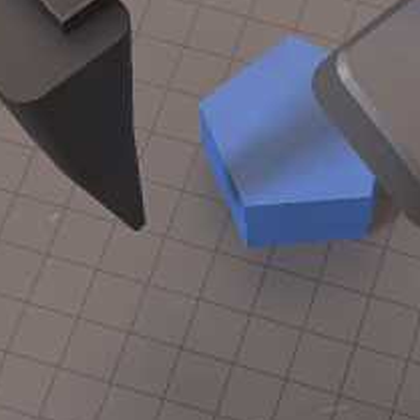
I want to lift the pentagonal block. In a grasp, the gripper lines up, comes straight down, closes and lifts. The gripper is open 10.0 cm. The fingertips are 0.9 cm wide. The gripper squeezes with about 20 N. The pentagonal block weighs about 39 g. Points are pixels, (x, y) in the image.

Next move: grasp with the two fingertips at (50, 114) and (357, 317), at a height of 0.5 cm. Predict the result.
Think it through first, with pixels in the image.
Way in: clear.
The fingers overlap it by 2.0 cm from their tips.
They only catch its edge, so the first finger pushes it aside.
Answer: A finger catches its edge, and pushes it aside.
